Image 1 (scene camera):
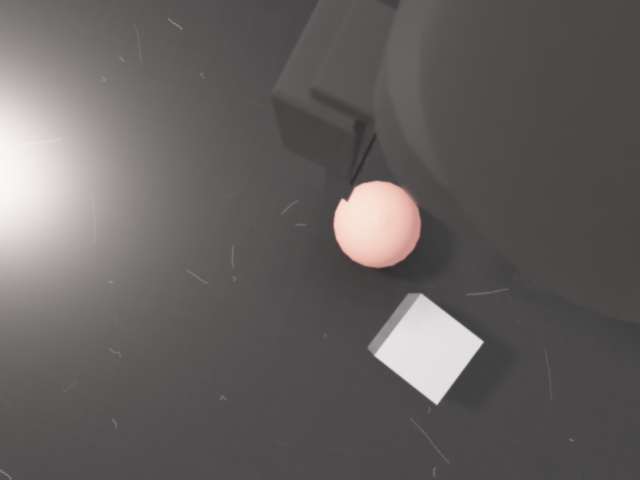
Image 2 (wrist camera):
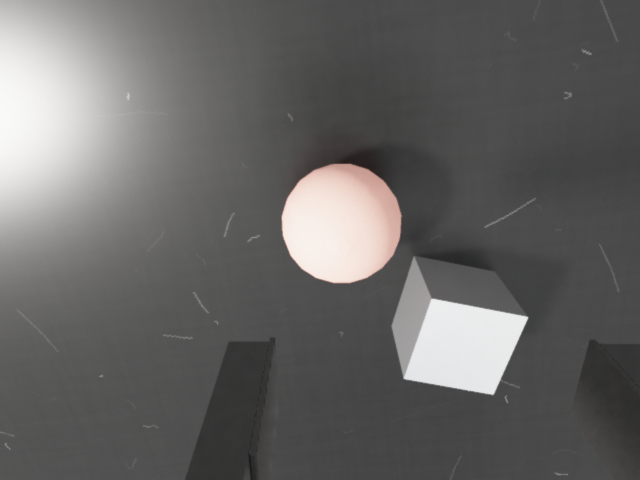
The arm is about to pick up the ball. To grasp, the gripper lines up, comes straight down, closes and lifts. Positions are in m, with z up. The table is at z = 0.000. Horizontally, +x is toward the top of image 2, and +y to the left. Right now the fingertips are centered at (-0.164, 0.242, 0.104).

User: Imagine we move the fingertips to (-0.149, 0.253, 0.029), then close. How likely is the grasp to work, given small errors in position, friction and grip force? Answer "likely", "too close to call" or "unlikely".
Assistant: too close to call
